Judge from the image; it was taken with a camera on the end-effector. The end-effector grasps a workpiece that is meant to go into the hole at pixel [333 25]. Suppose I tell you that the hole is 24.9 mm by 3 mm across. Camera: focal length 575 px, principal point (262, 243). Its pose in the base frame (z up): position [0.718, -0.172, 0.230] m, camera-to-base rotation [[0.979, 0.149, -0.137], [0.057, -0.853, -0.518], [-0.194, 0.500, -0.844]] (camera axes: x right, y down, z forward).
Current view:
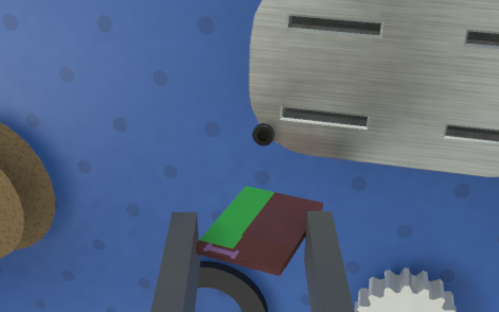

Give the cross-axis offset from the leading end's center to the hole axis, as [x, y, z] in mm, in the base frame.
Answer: [7.6, 45.0, 0.0]
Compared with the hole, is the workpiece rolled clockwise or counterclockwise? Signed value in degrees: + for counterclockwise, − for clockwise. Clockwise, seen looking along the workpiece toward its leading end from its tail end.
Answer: +2
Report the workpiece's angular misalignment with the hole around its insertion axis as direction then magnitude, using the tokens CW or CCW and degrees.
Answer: CCW 2
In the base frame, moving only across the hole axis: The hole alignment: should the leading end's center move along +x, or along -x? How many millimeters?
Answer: +x, 7.6 mm
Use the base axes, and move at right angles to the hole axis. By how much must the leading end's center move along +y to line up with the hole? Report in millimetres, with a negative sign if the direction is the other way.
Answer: +45.0
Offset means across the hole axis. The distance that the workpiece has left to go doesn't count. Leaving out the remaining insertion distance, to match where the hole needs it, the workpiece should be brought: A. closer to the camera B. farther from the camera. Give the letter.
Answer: A
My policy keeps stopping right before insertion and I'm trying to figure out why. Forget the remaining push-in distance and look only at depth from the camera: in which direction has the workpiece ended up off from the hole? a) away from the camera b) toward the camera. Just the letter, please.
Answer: a
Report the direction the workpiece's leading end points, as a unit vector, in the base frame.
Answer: [0.21, 0.13, -0.97]
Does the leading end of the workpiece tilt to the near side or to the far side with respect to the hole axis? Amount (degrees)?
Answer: near side, 11 degrees
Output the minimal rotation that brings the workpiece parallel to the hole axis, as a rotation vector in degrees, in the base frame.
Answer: [-7, 12, 0]
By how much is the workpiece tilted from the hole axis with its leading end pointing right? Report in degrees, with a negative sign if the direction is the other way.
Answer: +10
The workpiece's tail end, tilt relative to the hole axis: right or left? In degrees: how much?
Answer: left, 10 degrees
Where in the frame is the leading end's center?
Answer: (283, 196)
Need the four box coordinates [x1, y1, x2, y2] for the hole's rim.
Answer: [287, 16, 381, 35]
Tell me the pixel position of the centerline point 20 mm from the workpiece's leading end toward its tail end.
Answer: (255, 235)
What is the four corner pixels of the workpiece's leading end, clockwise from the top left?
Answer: (246, 185), (323, 202), (323, 208), (246, 191)
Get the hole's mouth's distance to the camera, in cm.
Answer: 16.6 cm
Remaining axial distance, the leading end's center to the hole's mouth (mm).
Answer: Hard to tell when looking along the axis: about 0 to 18 mm. A look from the side would settle it.
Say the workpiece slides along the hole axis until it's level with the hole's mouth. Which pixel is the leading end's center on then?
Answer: (292, 175)
